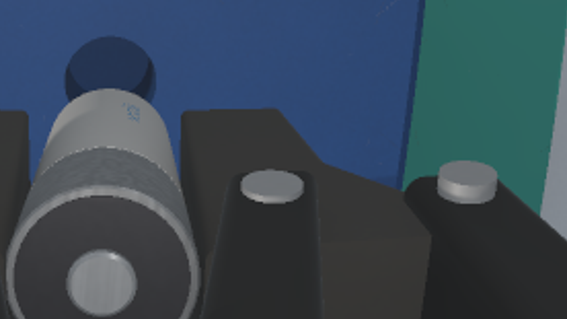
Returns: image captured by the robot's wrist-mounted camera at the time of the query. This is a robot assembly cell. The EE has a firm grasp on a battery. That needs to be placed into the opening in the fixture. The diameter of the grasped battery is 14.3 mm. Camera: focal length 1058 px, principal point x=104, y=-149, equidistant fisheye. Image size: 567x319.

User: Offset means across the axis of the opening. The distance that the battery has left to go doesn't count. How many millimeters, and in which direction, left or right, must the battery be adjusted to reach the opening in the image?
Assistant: 0.8 mm, right
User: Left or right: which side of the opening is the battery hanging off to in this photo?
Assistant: left
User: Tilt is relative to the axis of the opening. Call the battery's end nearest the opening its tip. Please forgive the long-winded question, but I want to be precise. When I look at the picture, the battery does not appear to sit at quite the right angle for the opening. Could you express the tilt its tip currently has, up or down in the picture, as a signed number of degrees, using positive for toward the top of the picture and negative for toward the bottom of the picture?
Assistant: -2°
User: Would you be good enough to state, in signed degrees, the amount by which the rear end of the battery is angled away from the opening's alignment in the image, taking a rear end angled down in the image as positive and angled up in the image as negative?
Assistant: -2°
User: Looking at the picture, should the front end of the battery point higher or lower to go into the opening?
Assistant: higher
